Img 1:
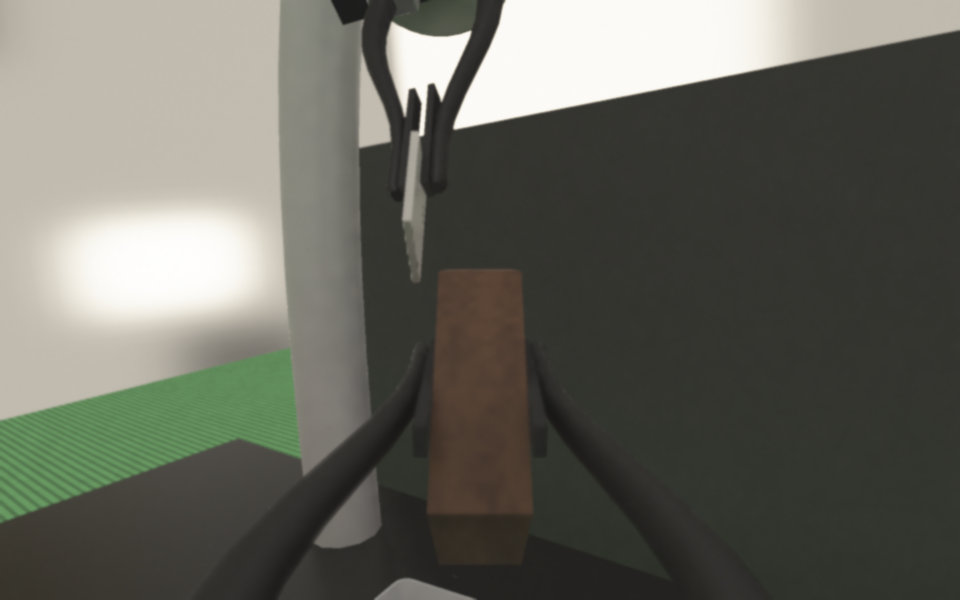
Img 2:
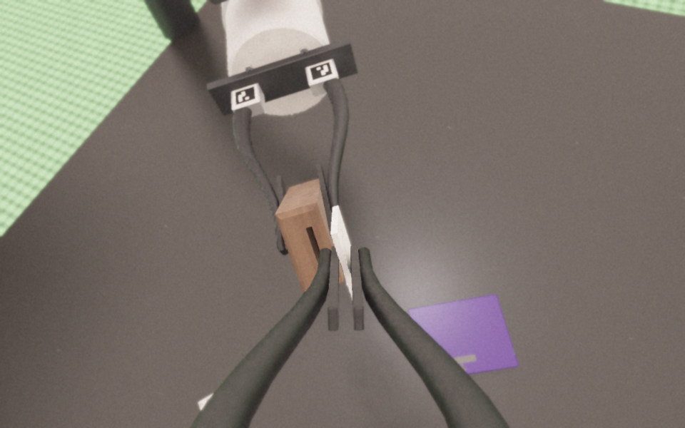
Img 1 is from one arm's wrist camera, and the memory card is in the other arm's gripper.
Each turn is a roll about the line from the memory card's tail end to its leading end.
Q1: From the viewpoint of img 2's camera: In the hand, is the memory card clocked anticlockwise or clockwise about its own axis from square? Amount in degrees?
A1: anticlockwise, 15.7°

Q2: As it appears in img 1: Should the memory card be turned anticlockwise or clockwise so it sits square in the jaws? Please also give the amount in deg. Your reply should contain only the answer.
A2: anticlockwise, 15.7°

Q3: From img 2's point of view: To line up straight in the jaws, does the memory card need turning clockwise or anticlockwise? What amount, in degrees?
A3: clockwise, 15.7°

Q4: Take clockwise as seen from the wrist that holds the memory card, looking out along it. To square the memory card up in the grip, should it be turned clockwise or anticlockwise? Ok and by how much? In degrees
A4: clockwise, 15.7°
